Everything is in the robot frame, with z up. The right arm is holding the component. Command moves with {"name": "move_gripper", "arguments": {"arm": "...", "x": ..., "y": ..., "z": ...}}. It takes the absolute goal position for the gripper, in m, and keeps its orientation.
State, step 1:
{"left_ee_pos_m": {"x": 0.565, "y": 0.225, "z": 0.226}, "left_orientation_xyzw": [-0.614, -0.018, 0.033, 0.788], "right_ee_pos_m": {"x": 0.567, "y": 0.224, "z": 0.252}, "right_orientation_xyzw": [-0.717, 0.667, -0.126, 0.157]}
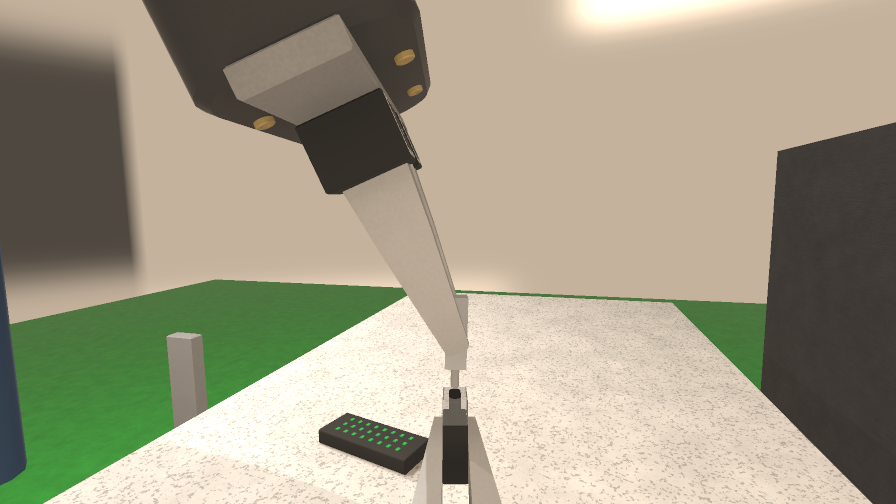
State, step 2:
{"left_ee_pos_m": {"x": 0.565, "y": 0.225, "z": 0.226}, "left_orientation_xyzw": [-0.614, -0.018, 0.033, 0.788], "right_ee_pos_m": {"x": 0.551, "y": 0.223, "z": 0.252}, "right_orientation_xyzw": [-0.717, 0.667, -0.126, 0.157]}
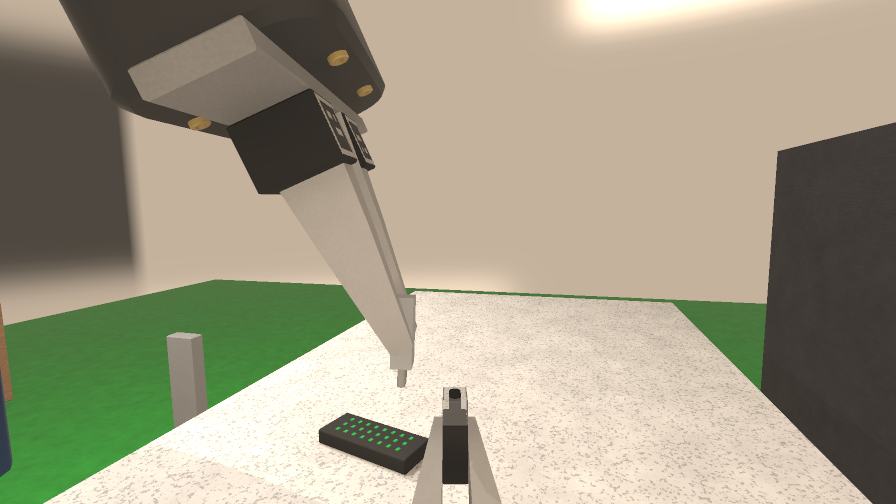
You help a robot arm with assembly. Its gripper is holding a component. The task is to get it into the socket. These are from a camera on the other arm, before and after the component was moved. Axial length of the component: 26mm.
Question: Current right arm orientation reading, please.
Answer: [-0.717, 0.667, -0.126, 0.157]
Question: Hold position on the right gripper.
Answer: {"name": "move_gripper", "arguments": {"arm": "right", "x": 0.551, "y": 0.223, "z": 0.252}}
